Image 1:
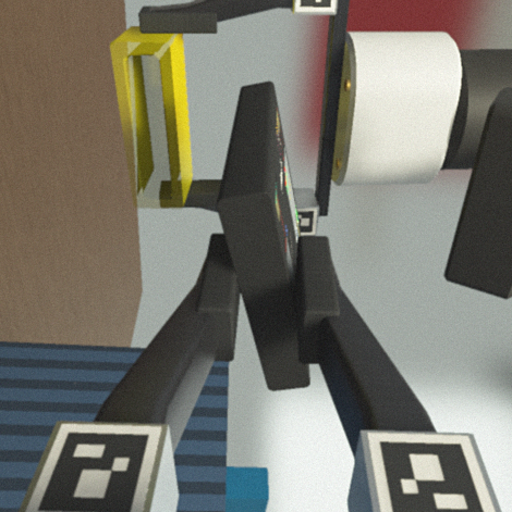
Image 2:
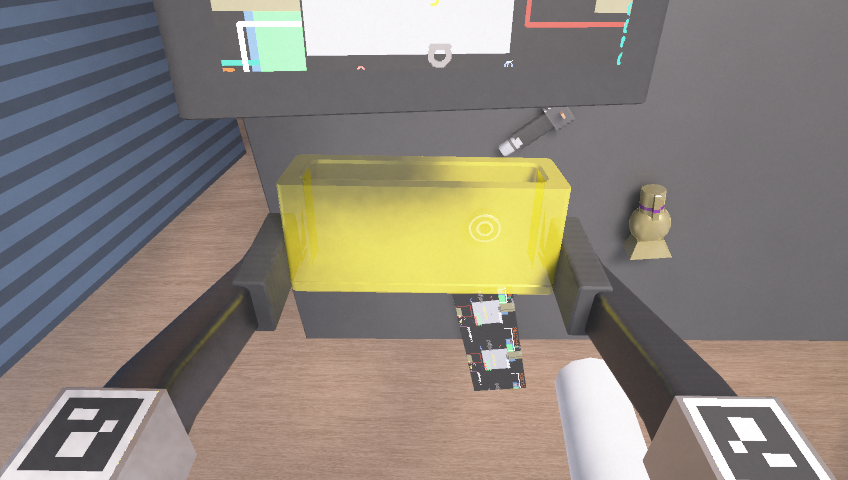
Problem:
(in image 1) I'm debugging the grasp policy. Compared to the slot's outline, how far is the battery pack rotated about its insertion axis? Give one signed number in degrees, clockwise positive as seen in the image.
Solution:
-12.0°
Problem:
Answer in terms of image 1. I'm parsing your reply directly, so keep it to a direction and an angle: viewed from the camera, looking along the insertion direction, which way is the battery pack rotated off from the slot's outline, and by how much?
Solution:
counterclockwise 12.0°
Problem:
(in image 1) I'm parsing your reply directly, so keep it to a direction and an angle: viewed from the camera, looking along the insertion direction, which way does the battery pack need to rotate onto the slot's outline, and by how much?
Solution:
clockwise 12.0°
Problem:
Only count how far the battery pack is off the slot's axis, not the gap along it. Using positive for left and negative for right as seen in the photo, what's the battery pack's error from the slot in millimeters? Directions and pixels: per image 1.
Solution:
-47 mm
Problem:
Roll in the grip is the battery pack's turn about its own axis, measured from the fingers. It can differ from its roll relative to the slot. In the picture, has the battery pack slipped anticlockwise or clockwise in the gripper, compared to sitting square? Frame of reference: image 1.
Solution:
anticlockwise
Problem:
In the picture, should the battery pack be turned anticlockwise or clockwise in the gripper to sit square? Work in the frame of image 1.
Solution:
clockwise
